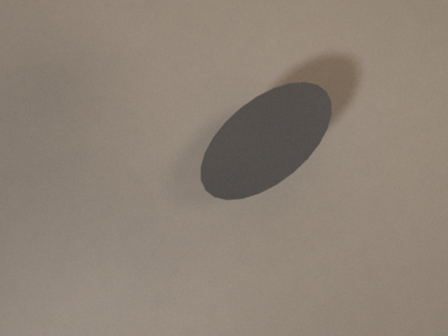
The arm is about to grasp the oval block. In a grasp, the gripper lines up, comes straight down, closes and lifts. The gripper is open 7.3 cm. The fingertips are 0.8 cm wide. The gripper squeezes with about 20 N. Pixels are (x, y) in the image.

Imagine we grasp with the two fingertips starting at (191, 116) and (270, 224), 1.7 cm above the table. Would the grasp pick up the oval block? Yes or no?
Yes
